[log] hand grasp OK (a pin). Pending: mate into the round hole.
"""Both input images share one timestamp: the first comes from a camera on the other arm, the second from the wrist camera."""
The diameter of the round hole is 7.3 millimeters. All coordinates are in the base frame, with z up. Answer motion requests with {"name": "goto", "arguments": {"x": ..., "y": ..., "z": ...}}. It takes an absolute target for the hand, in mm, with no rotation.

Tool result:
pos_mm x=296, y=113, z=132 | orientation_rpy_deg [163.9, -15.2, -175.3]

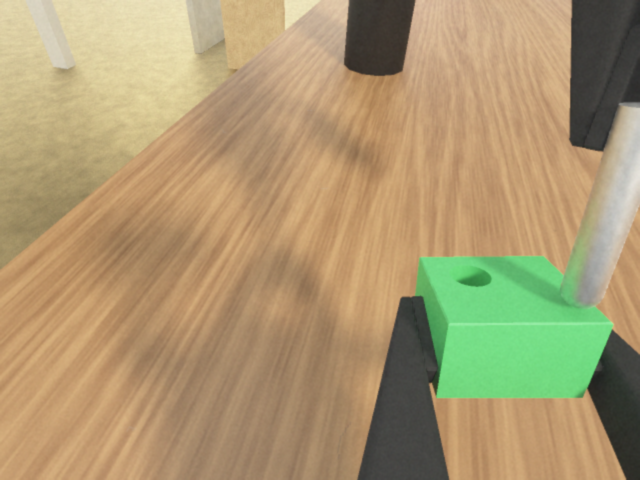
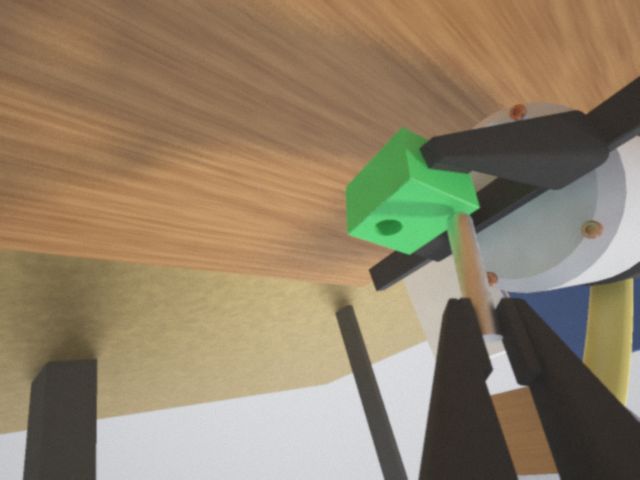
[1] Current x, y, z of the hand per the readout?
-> x=296, y=113, z=132
